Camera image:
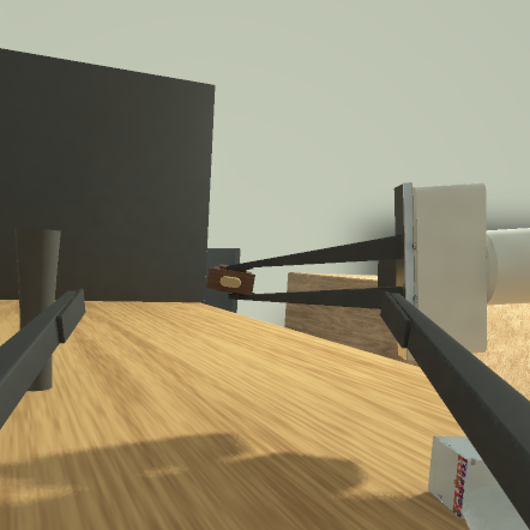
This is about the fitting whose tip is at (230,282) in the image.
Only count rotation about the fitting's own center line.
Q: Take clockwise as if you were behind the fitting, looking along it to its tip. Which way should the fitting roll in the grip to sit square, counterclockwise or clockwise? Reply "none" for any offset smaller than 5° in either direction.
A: clockwise
